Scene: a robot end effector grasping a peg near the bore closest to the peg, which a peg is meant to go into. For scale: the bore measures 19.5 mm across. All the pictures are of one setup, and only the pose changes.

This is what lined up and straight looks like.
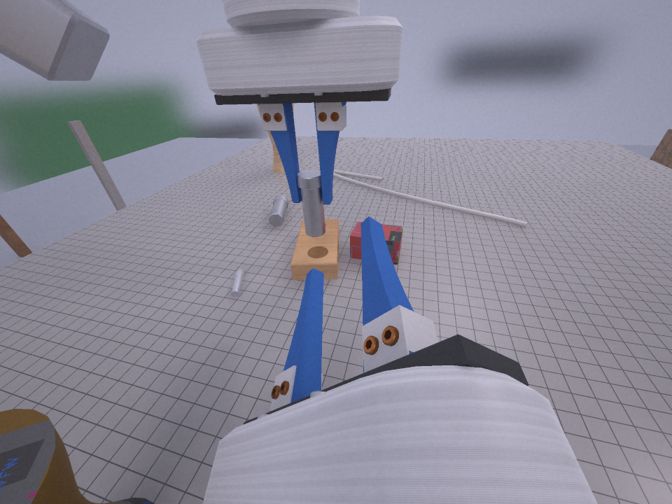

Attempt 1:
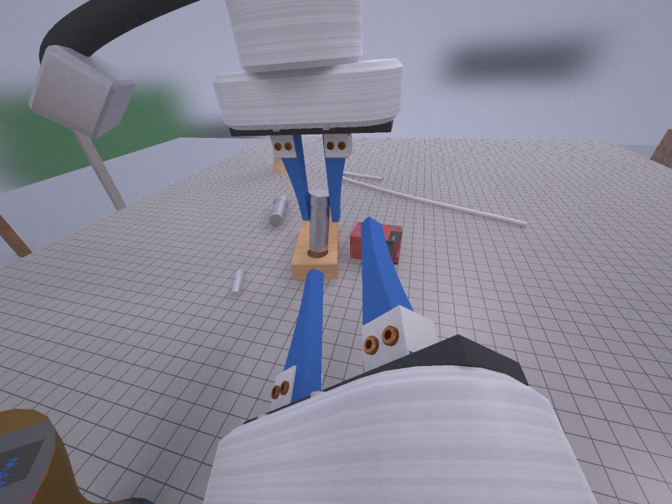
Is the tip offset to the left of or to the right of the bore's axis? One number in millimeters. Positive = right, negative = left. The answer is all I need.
0.9

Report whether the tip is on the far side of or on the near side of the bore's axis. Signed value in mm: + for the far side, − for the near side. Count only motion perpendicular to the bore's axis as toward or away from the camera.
2.3

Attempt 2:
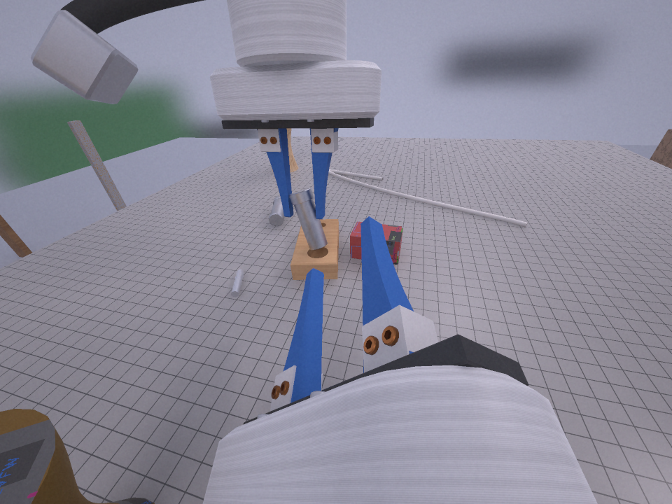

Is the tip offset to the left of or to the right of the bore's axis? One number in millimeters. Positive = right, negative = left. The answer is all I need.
1.5

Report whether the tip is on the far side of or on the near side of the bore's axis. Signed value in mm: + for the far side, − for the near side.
2.4
